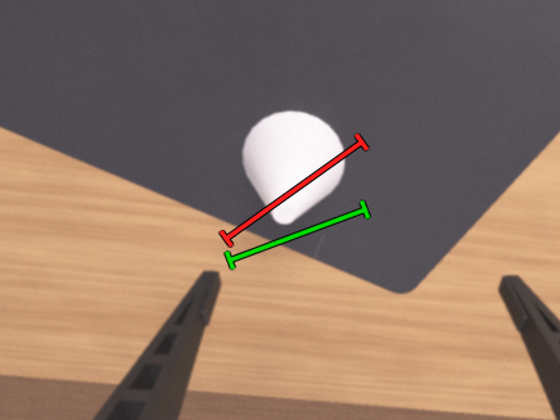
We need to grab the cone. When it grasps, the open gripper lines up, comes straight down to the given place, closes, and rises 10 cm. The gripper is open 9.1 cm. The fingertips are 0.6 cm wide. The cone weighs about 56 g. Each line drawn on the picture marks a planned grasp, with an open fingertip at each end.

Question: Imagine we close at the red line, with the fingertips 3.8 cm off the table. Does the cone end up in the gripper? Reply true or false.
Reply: true
